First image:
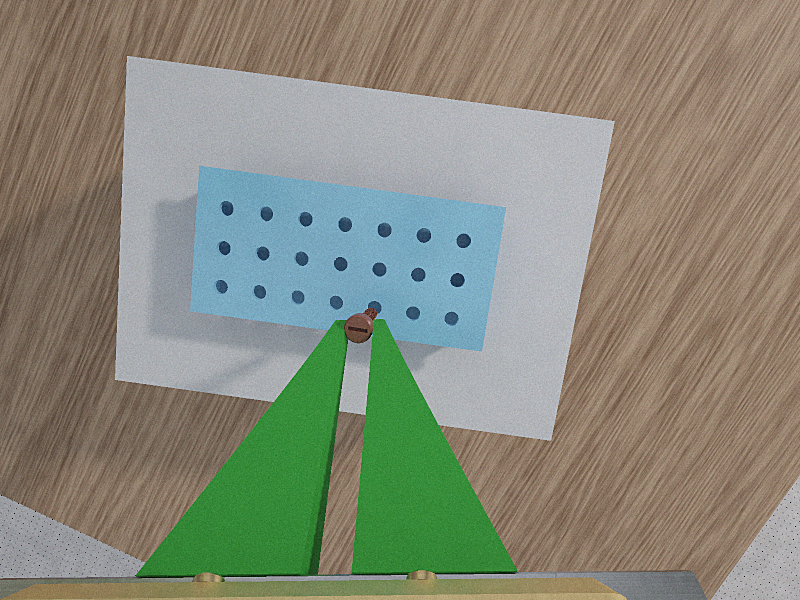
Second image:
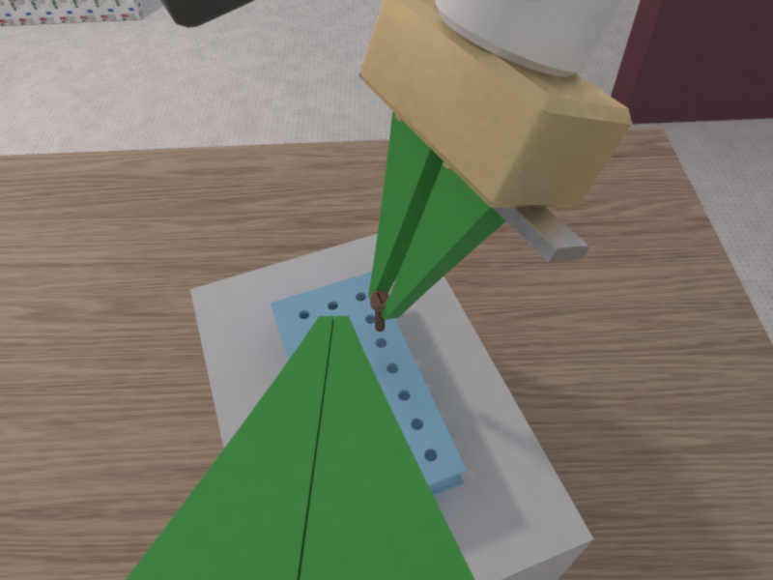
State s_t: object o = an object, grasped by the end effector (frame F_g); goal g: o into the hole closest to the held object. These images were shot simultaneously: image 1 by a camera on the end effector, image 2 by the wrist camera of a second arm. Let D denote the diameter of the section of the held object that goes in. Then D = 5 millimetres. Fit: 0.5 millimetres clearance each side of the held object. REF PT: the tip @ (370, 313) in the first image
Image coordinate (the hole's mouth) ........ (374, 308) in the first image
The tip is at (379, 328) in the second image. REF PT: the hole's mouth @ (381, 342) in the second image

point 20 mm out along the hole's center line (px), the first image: (369, 317)
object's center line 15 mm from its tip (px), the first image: (364, 322)
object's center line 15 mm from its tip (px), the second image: (380, 311)
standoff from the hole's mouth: 14 mm
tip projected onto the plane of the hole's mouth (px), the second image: (381, 343)
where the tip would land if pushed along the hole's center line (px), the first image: (374, 307)
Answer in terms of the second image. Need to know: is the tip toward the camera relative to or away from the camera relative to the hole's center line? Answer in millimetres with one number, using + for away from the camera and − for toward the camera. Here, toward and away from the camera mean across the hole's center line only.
0
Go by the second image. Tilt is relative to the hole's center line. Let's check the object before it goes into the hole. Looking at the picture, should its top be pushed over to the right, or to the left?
Left
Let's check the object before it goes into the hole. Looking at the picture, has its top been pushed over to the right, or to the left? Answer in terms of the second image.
Right
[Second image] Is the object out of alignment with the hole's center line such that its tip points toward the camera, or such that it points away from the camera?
away
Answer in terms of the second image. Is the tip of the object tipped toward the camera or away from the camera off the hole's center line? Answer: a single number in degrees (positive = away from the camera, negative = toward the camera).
3
